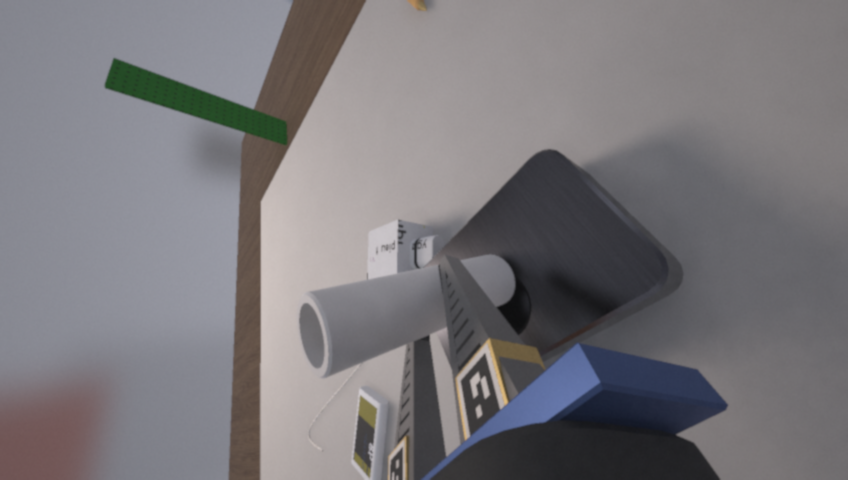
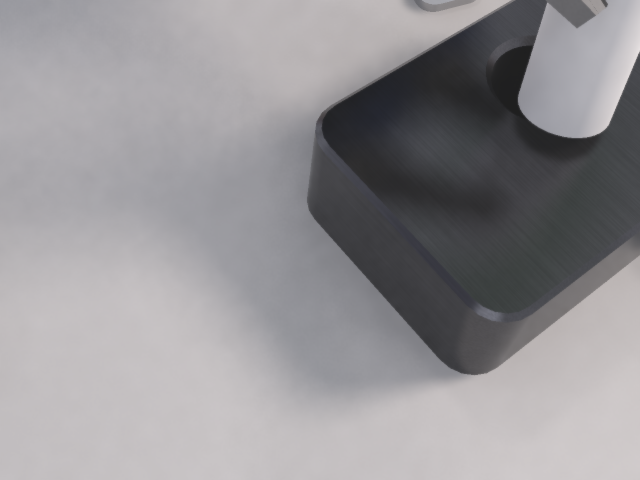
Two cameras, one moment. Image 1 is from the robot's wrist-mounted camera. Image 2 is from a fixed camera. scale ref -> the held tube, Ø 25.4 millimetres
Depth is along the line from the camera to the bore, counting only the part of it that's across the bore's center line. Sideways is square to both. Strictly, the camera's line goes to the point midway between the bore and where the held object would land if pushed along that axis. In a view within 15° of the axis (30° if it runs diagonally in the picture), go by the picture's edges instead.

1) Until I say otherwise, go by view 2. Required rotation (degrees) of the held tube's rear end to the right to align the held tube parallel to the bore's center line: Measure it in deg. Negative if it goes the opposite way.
+5

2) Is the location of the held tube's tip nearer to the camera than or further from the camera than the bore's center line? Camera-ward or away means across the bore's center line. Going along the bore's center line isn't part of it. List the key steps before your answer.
View 2: tip at (564, 106), bore at (543, 79)
View 1: tip at (492, 279), bore at (500, 304)
Let g be the gap along the axis, d the offset away from view 2's camera, and s the offset to the right in view 2
s ≈ 8.3 mm
In view 2 it looks -4.8 mm out along the axis: 0.7 g + 0.72 d - 0.02 s = -4.8
In view 1 it looks -12.3 mm across the axis (down is positive): 0.8 d - 0.6 s = -12.3
Solving: g = 2.8 mm, d = -9.2 mm
Answer: Nearer

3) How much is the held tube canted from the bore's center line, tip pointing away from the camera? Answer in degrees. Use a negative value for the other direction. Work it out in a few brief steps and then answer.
If it were straight, the held tube would be seen about 43° from end-on
It's seen about 54° from end-on
Its rear end leans 54 - 43 = 11° further from the camera, so its tip points nearer to the camera
Answer: -11

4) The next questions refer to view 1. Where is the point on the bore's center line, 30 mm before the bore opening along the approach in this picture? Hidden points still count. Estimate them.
(460, 306)

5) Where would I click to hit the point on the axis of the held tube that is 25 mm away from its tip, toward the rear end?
(459, 289)

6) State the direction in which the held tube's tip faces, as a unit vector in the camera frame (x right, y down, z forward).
[0.74, -0.09, 0.66]

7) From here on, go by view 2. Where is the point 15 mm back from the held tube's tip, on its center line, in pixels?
(580, 62)

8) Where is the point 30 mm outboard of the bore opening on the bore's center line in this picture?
(578, 1)

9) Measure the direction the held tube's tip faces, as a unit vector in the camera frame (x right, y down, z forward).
[-0.08, 0.67, 0.74]

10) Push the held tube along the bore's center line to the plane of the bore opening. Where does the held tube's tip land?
(561, 113)

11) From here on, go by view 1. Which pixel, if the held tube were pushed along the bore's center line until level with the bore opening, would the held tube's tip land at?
(495, 279)

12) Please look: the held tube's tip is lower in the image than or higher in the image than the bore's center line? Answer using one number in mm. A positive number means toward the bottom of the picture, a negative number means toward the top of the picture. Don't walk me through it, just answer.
-12.2
